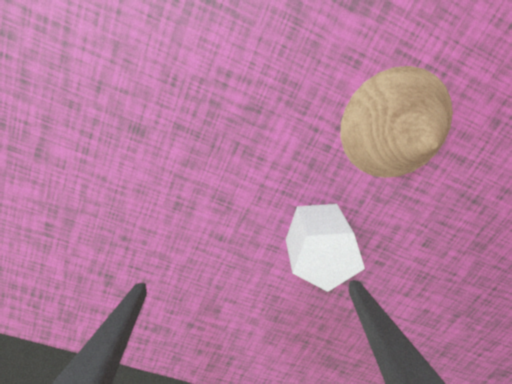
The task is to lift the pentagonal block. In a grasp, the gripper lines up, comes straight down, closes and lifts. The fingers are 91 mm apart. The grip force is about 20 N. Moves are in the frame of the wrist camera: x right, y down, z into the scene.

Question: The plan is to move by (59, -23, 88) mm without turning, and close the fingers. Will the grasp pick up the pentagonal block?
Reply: Yes.

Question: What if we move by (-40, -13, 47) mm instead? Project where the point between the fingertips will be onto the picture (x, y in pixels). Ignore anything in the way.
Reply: (183, 242)

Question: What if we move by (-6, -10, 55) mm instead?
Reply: (240, 244)
